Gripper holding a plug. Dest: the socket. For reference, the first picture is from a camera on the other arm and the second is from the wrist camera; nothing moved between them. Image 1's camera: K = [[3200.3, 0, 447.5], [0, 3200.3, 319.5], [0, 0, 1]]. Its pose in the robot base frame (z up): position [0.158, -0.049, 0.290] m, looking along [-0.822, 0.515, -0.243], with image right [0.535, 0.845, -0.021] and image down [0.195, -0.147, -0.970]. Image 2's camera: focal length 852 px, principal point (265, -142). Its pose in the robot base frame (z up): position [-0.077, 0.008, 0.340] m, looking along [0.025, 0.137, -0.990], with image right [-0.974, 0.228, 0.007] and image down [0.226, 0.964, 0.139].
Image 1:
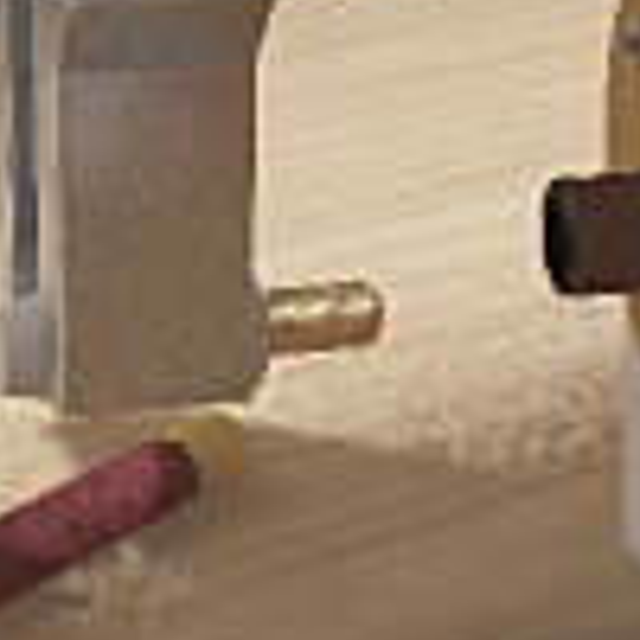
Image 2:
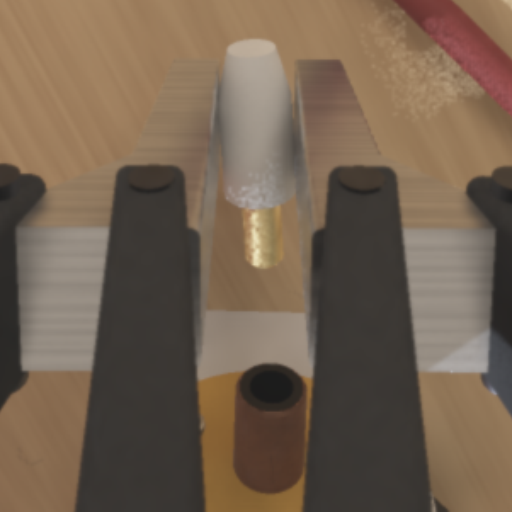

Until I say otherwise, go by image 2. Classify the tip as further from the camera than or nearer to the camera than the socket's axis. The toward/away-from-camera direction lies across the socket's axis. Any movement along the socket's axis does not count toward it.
Further
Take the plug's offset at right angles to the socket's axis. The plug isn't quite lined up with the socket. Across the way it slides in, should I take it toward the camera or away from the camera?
toward
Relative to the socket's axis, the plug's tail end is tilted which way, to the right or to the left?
Left
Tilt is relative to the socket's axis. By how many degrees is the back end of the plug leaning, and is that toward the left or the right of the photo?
5°, toward the left.
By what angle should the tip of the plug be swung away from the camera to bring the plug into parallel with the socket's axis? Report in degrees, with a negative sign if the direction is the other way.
-1
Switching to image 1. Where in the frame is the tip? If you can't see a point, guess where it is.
(375, 312)
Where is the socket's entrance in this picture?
(557, 238)
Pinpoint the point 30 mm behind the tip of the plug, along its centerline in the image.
(19, 350)
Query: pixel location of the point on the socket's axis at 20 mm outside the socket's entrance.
(326, 259)
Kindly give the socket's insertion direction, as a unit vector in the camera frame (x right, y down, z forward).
[0.95, -0.09, 0.28]
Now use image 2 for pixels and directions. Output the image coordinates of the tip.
(264, 260)
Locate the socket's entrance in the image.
(271, 386)
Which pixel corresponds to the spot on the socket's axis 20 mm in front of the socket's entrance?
(276, 255)
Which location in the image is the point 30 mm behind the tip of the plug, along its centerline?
(252, 61)
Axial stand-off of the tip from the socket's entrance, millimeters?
16 mm
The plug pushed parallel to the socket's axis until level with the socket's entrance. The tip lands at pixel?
(261, 363)
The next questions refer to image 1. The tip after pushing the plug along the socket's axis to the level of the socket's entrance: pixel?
(563, 294)
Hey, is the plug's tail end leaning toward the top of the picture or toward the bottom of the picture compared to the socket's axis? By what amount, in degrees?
Down, 1°
